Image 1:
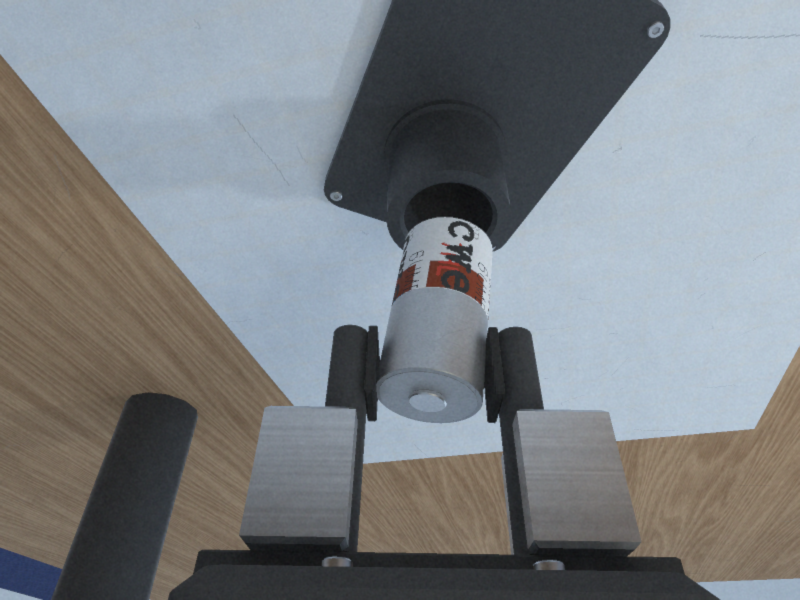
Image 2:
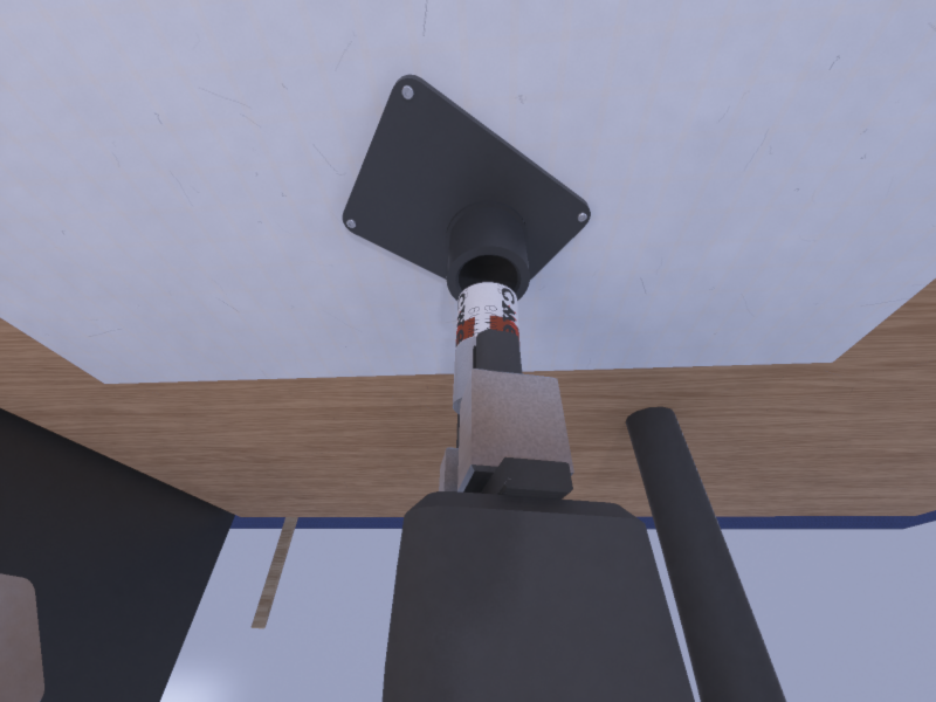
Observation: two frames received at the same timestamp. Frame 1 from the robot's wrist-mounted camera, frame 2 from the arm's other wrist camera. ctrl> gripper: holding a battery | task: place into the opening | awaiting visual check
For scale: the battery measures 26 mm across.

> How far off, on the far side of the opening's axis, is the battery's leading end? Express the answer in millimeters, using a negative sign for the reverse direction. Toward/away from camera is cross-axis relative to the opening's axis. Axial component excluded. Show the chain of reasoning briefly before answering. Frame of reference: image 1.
Image 1: tip at [448, 249], opening at [448, 221]
Image 2: tip at [487, 301], opening at [488, 281]
Let g be the gap along the axis, d the offset away from image 1's camera, and s the offset to the right in image 1
s ≈ -0.5 mm
In image 1 it looks 8.3 mm out along the axis: 0.67 g + 0.74 d = 8.3
In image 2 it looks -0.6 mm across the axis (right is positive): 0.99 d + 0.15 s = -0.6
Solving: g = 13.0 mm, d = -0.5 mm
Answer: -0.5
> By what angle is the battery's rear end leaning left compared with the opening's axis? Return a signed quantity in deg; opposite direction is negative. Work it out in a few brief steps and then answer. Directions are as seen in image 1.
Tip at [448, 249]
50 mm back along its center line: [427, 398]
If it were straight, that would be at [456, 399]
The difference has a component of 28.2 px left
At about 4.22 px/mm, that's 28.2 / 4.22 = 6.7 mm
Its rear end leans asin(6.7 / 50) = 8° that way, so its tip points right
Answer: 8
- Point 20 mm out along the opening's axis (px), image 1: [450, 268]
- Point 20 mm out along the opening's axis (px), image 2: [489, 312]
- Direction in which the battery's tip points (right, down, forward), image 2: [0.03, -0.85, 0.53]
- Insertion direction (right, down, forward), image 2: [0.02, -0.77, 0.63]
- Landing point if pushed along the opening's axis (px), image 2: [486, 282]
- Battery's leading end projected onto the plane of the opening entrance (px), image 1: [446, 219]
